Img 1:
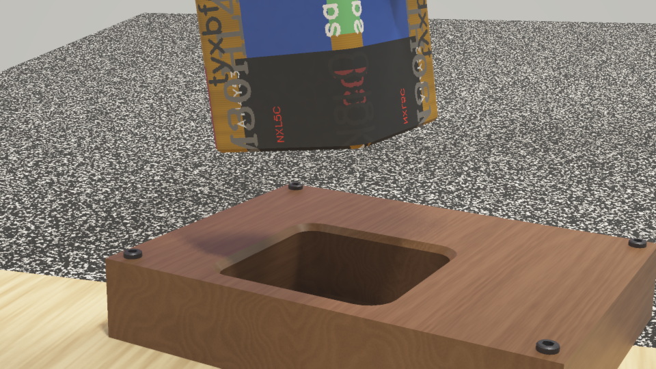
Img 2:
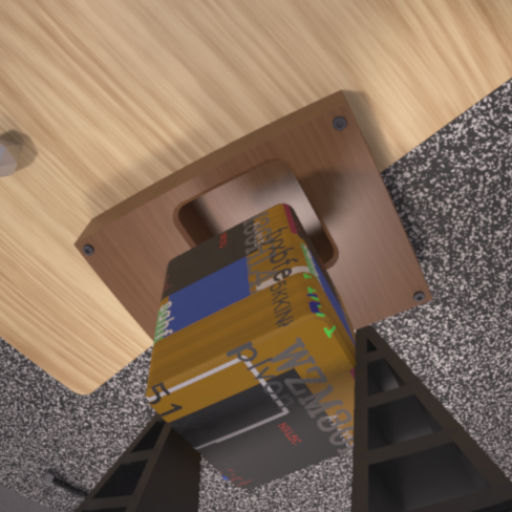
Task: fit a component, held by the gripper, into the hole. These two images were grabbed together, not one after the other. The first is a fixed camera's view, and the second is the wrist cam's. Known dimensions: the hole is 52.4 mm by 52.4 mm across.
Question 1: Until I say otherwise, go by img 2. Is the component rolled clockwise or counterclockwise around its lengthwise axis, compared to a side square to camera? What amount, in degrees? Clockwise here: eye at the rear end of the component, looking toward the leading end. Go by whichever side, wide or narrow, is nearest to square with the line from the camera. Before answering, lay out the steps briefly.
Across its leading end, its midline runs from (201,312) to (315,255)
Square to the camera, that would run from (192,292) to (321,276)
So it's rolled about 22° counterclockwise
Final answer: 22 degrees counterclockwise
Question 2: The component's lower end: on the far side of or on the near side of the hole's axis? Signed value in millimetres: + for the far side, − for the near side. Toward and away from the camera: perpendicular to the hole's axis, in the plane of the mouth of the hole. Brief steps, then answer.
Img 2: leading end at (257,284), hole at (256,236)
Img 1: leading end at (329,135), hole at (337,259)
Let g be the gap along the axis, d the offset away from img 2's camera, and s the offset to the right in img 2
s ≈ 2.6 mm
In img 2 it looks 16.6 mm out along the axis: 0.51 g + 0.86 d - 0.01 s = 16.6
In img 1 it looks 34.6 mm out along the axis: 0.94 g + 0.14 d + 0.29 s = 34.6
Solving: g = 36.3 mm, d = -2.2 mm
Final answer: -2.2
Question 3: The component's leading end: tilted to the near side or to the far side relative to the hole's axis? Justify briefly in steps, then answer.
Leading end at (257,284)
50 mm back along its center line: (270,381)
If it were straight, that would be at (245,391)
The difference has a component of 11.0 px to the near side
At about 2.44 px/mm, that's 11.0 / 2.44 = 4.5 mm
Its rear end leans asin(4.5 / 50) = 5° that way, so its leading end points to the far side
Final answer: far side
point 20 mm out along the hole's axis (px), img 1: (339,192)
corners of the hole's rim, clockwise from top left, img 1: (210,268), (306,222), (457,250), (378,306)
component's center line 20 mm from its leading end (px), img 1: (321,64)
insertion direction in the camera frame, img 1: [-0.02, 0.97, 0.26]
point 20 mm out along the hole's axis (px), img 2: (252,263)
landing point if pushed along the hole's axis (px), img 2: (263,233)
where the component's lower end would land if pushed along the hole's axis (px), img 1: (327,257)
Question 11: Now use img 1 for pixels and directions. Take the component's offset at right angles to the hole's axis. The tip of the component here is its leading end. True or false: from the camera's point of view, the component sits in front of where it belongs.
False
